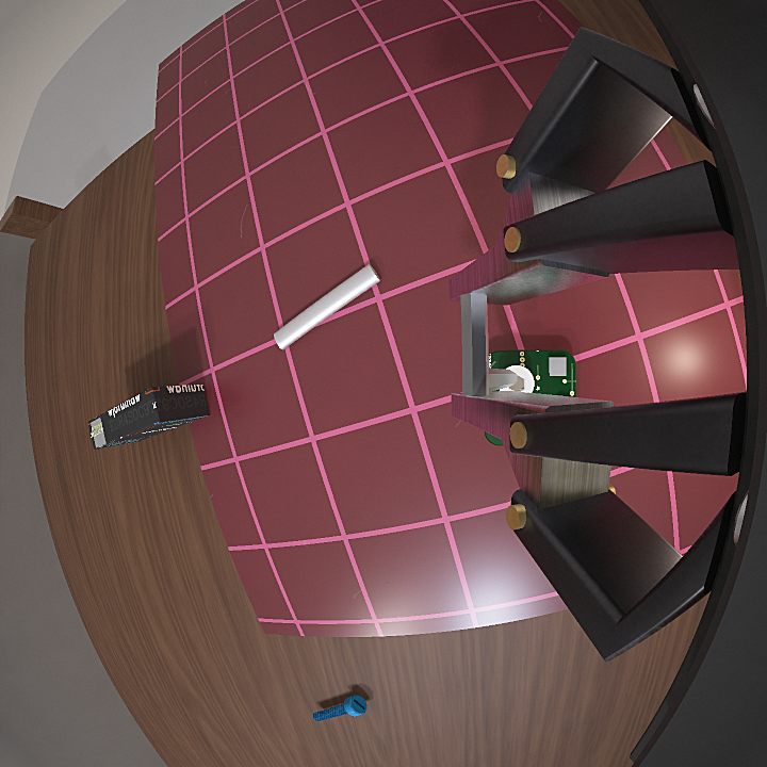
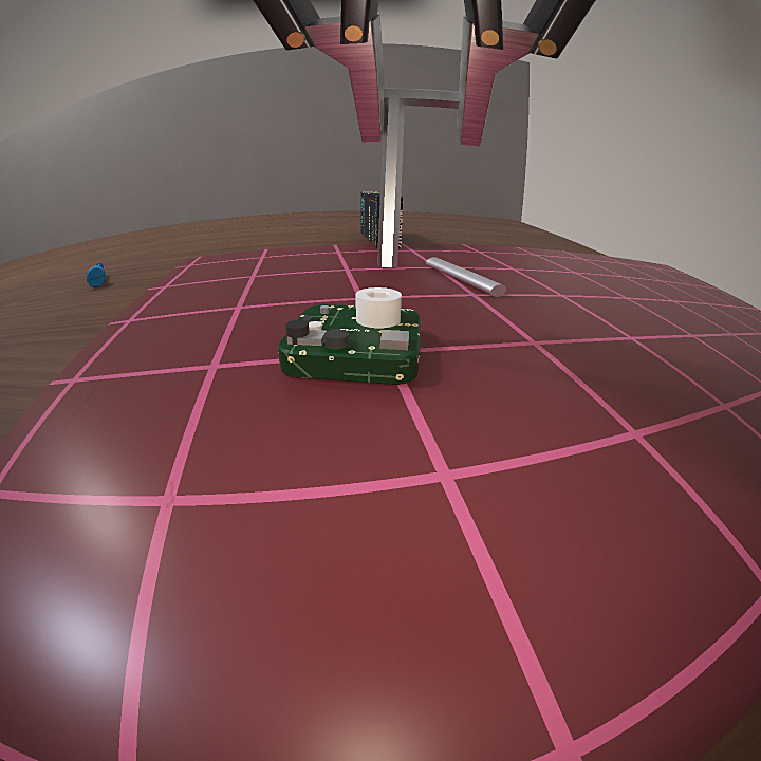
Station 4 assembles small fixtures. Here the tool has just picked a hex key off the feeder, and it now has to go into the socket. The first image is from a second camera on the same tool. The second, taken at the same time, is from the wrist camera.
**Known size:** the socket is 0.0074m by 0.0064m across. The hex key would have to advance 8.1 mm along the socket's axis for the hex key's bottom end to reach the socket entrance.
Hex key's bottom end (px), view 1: (509, 378)
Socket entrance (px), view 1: (516, 383)
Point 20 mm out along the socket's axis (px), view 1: (518, 385)
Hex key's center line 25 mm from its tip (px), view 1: (499, 379)
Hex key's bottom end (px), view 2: (387, 267)
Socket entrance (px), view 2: (378, 294)
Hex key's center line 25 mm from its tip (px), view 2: (390, 191)
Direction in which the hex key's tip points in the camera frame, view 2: [-0.04, 0.94, 0.35]
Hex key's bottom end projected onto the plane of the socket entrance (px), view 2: (386, 291)
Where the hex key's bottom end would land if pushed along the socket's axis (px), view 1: (509, 377)

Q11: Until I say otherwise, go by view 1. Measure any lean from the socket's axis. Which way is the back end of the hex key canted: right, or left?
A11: It's canted left.

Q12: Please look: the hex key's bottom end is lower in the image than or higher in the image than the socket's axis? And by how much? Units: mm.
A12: 2 mm higher

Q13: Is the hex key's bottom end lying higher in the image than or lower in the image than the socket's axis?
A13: Higher

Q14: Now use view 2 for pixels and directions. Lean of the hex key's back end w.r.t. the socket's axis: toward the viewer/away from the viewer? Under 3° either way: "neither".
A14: Away

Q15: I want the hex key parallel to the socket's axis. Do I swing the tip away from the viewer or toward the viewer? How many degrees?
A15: 9° away
